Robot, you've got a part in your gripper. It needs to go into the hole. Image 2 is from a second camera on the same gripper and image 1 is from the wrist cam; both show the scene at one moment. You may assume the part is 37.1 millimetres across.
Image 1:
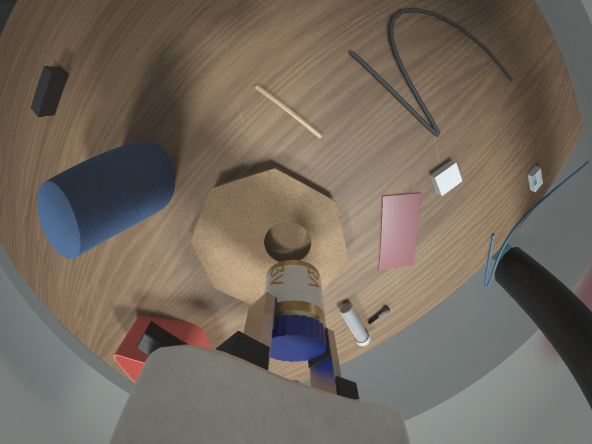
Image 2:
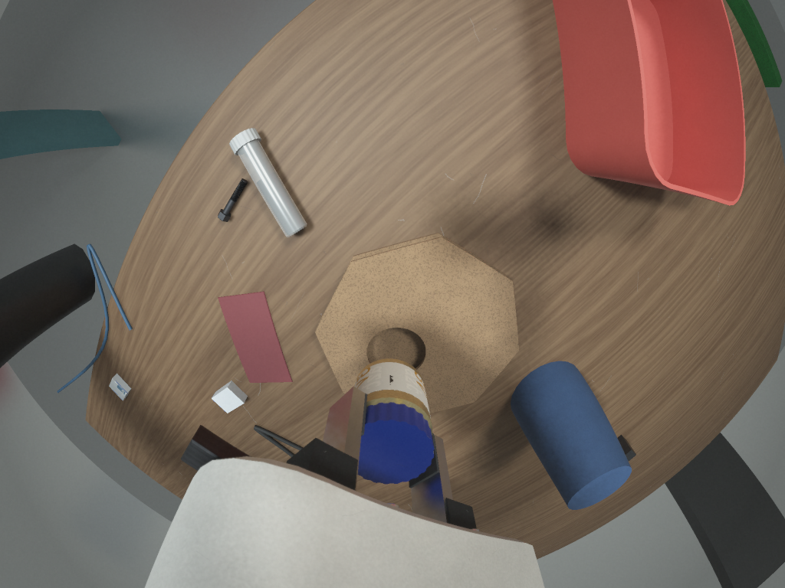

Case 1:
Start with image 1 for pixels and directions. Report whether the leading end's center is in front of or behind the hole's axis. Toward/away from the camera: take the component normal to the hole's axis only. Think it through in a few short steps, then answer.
Image 1: leading end at (292, 277), hole at (287, 243)
Image 2: leading end at (389, 388), hole at (396, 353)
Let g be the gap along the axis, d the offset away from image 1's camera, and s the offset to the right in image 1
s ≈ 4.7 mm
In image 1 it looks 23.0 mm out along the axis: 0.47 g + 0.88 d - 0.02 s = 23.0
In image 2 it looks 18.8 mm out along the axis: 0.56 g - 0.83 d - 0.06 s = 18.8
Solving: g = 40.7 mm, d = 4.5 mm
Answer: Behind

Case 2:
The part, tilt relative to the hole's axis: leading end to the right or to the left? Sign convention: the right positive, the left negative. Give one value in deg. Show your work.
Leading end at (292, 277)
50 mm back along its center line: (293, 343)
If it were straight, that would be at (292, 334)
The difference has a component of 1.0 px to the right
At about 1.91 px/mm, that's 1.0 / 1.91 = 0.5 mm
Its rear end leans asin(0.5 / 50) = 1° that way, so its leading end points to the left
Answer: -1

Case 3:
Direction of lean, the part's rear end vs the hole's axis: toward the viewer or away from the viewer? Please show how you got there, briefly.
Leading end at (292, 277)
50 mm back along its center line: (293, 343)
If it were straight, that would be at (292, 334)
The difference has a component of 10.3 px away from the viewer
At about 1.13 px/mm, that's 10.3 / 1.13 = 9.1 mm
Its rear end leans asin(9.1 / 50) = 10° that way, so its leading end points toward the viewer
Answer: Away

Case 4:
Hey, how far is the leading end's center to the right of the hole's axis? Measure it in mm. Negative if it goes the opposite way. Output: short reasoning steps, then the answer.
Leading end at (292, 277), hole at (287, 243)
Gap along the axis ≈ 40.5 mm
Pushed straight in, it lands at (293, 248)
Its miss has a component of 5.6 px to the right
Scale that way ≈ 1.21 px/mm
Offset = 5.6 / 1.21 = 4.6 mm
Answer: 4.6
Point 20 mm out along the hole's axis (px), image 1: (286, 256)
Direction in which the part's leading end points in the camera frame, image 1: [-0.01, -0.55, 0.83]
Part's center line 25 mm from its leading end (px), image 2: (389, 414)
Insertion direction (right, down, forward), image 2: [-0.01, -0.39, 0.92]
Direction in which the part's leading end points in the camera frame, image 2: [0.00, -0.21, 0.98]
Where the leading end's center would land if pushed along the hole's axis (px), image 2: (389, 347)
